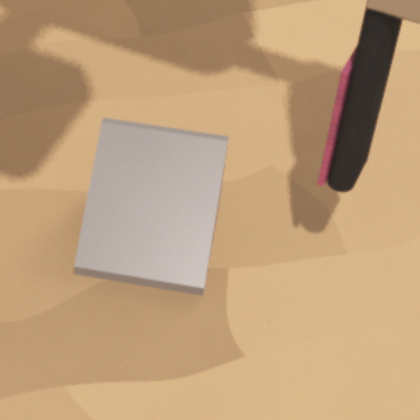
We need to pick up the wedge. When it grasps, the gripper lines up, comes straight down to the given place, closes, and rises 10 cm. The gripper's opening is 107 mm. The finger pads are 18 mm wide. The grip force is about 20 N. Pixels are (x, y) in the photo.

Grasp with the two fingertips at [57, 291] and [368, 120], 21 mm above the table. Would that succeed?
No.
